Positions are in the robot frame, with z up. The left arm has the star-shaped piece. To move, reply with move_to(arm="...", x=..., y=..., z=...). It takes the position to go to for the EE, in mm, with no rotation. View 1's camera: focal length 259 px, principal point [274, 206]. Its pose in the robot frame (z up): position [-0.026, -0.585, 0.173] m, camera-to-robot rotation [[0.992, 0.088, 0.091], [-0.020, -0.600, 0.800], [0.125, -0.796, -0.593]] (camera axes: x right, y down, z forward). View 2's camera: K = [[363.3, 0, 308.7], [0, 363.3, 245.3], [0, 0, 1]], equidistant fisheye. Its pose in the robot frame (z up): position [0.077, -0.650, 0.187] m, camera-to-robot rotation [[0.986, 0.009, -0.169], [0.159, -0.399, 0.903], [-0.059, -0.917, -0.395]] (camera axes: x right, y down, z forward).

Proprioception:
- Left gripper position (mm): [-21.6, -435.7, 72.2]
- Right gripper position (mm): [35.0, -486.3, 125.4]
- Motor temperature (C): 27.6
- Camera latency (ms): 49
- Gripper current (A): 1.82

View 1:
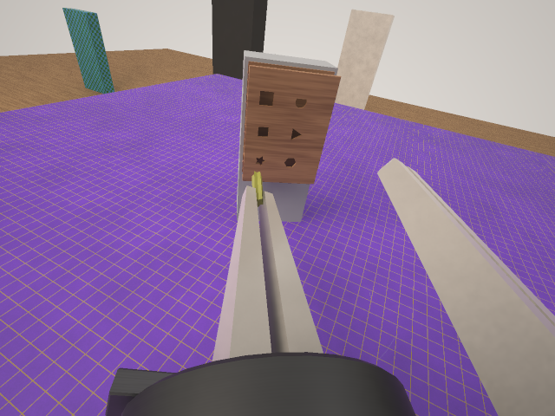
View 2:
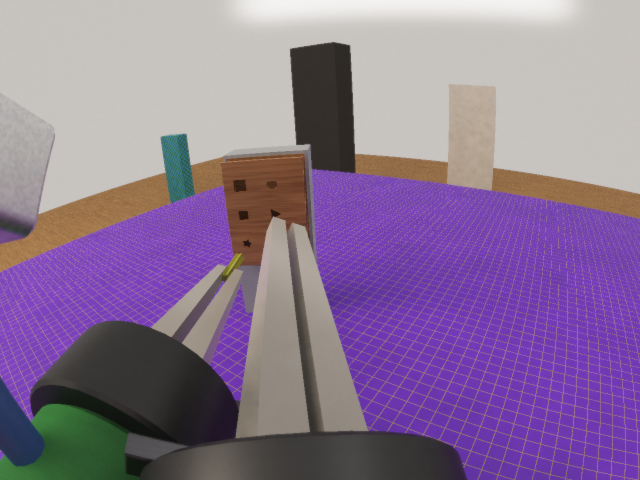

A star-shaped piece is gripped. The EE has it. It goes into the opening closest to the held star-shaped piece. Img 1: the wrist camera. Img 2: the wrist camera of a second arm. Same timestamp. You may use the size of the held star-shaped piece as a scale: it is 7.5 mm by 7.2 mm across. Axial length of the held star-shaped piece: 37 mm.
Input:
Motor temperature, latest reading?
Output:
27.6 C
